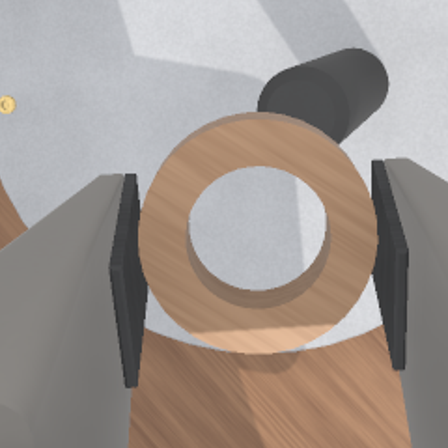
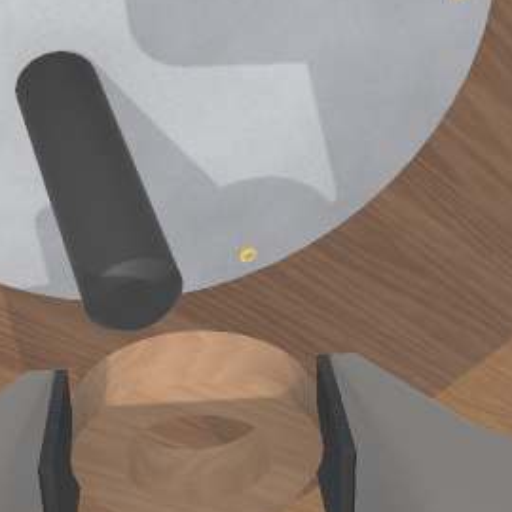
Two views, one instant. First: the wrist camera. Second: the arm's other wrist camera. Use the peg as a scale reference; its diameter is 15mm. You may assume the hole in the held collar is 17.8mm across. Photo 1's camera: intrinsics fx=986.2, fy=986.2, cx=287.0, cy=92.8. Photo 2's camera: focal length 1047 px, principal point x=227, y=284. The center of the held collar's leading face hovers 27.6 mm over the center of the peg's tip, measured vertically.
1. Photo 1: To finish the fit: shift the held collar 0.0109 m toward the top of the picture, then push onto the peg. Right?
Not yet. Tilt the held collar's rear end 15 degrees to the left, pivoting on its leading end. Then make that move, and guide it straight on.
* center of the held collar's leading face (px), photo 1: x=257, y=223
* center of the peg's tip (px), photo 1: x=300, y=114
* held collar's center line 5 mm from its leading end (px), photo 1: x=258, y=233
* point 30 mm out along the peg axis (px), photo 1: x=252, y=143
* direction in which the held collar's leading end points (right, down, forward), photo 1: [-0.04, -0.10, 0.99]
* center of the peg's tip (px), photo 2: x=137, y=305
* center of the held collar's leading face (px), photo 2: x=195, y=407
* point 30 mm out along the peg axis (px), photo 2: x=199, y=473
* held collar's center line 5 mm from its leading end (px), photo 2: x=196, y=442
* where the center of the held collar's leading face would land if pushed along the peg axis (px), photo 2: x=135, y=252
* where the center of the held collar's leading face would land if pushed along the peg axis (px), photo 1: x=300, y=183
